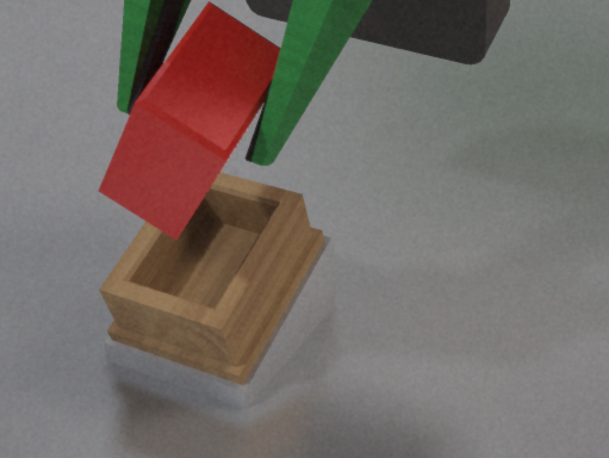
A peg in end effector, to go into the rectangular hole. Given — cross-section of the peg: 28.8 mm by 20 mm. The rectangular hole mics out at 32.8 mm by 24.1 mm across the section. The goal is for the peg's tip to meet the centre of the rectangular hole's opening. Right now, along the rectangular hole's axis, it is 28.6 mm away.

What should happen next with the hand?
Tilt the peg's back end 21 degrees left and 25 degrees to the far side, pivoting on its tip. Shift the peg 1.7 mm right and 1.5 mm to the far side. Then guide it straight in.

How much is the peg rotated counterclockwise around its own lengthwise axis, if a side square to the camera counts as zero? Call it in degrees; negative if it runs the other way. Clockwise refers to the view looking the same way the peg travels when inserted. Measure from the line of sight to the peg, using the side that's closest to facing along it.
-5
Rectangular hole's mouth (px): (202, 240)
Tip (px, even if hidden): (168, 169)
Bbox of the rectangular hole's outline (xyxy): [127, 181, 275, 306]
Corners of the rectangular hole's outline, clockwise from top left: (193, 181), (275, 204), (212, 306), (127, 278)
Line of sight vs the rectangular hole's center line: 41 degrees
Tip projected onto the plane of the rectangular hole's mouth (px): (197, 247)
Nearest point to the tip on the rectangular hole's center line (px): (174, 162)
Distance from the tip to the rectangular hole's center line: 2.2 mm
